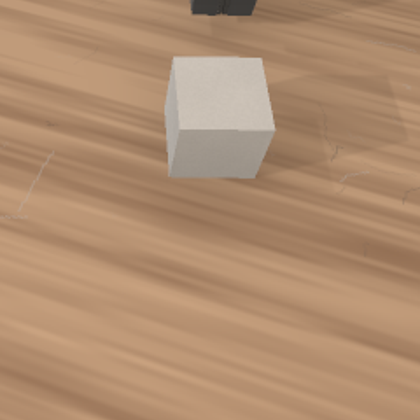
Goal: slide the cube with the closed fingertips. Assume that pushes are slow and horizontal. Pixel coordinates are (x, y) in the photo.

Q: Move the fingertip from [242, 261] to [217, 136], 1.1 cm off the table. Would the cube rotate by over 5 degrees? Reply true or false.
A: false
